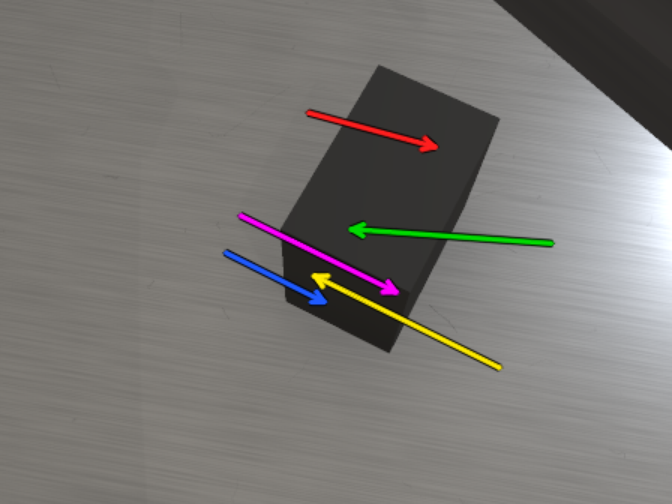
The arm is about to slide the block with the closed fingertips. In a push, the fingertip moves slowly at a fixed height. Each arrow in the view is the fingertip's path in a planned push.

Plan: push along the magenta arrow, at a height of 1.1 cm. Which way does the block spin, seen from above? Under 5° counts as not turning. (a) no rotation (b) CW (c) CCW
c

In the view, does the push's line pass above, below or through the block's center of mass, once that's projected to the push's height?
Below it

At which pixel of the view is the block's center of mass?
[384, 217]

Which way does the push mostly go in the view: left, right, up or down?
right

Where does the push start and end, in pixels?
From [240, 215] to [396, 292]
